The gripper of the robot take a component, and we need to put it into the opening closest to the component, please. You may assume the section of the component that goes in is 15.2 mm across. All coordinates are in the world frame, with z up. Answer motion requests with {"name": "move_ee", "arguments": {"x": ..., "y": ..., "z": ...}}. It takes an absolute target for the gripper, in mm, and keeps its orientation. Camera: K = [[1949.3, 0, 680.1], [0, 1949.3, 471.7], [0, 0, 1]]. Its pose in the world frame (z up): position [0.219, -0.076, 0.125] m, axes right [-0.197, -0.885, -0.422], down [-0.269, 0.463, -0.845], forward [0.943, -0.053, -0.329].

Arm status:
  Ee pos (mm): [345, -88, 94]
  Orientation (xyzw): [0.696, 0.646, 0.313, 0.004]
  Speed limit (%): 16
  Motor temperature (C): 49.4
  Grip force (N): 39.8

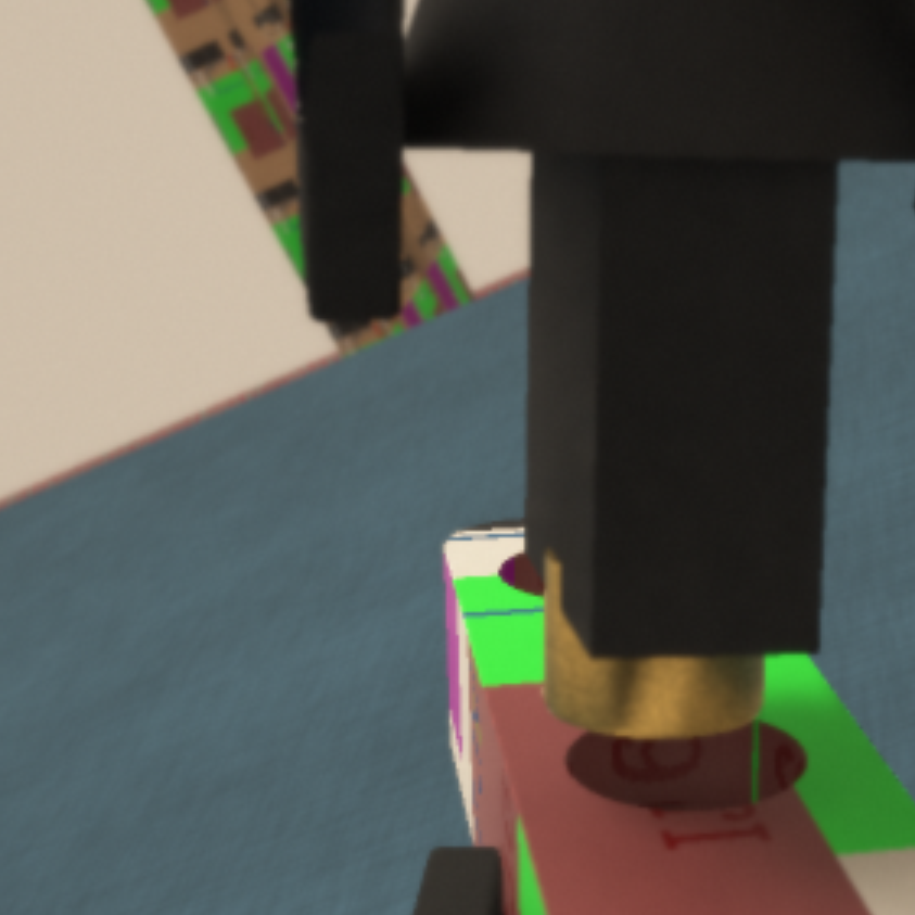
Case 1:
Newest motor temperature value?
49.4 C
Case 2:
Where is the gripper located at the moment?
[345, -88, 94]
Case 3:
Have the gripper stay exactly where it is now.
{"name": "move_ee", "arguments": {"x": 345, "y": -88, "z": 94}}
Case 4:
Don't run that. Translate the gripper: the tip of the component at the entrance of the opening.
{"name": "move_ee", "arguments": {"x": 348, "y": -88, "z": 88}}
